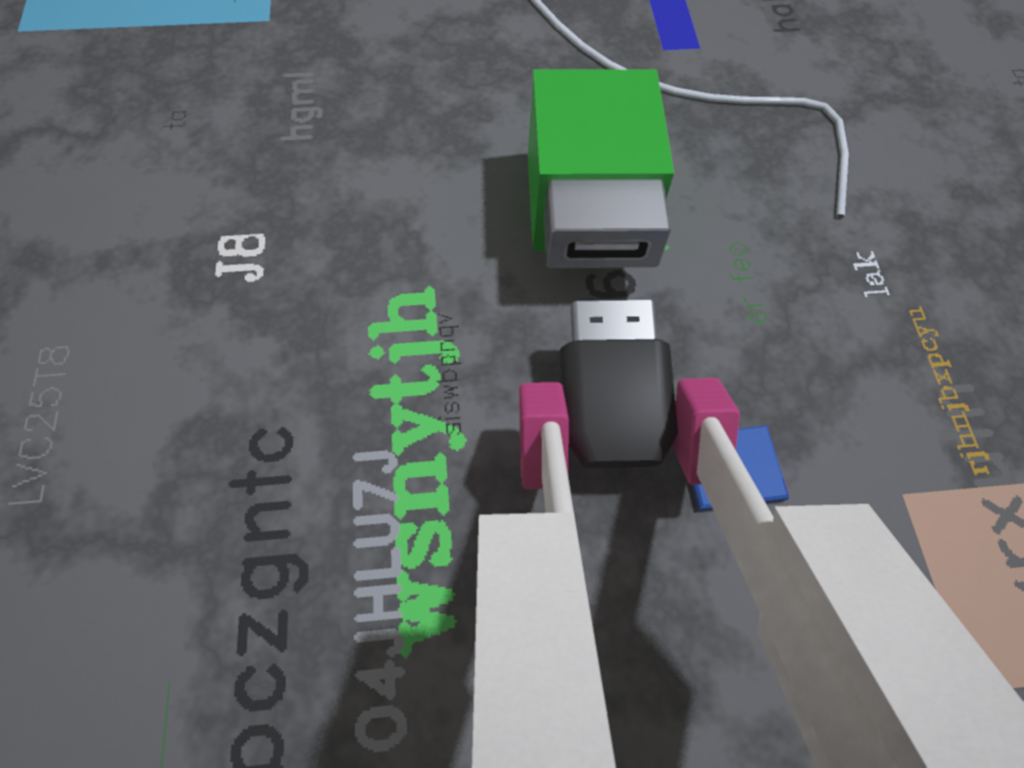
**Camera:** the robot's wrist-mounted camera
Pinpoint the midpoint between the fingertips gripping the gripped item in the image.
(618, 415)
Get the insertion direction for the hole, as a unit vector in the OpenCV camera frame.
[-0.03, -0.89, 0.46]
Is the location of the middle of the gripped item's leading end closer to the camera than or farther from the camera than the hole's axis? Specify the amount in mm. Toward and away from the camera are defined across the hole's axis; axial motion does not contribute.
farther, 1.5 mm
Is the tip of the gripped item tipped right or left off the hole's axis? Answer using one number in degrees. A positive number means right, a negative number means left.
2.1
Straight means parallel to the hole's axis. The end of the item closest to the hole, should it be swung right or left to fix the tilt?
It should be swung left.
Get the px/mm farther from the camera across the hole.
2.6
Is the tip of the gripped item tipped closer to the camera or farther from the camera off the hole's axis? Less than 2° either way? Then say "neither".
closer
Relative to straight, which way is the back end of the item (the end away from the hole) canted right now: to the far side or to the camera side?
Far side
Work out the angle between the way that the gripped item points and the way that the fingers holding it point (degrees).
46.7°
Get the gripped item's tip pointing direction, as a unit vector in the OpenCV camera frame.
[-0.02, -0.95, 0.32]
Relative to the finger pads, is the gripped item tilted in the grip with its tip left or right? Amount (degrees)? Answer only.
right, 0.6°
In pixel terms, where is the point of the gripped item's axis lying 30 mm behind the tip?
(620, 438)
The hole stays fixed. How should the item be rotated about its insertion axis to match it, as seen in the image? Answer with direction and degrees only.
clockwise 2.0 degrees
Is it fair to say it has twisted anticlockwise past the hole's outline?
Yes
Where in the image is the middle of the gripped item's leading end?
(611, 305)
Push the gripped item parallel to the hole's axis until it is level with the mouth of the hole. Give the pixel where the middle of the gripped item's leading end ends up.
(606, 253)
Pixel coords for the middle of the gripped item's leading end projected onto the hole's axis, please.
(612, 301)
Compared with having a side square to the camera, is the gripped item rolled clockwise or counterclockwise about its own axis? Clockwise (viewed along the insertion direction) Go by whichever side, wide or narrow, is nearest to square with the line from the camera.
clockwise
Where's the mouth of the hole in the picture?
(607, 249)
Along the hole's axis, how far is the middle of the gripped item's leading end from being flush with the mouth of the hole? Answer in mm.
13.9 mm
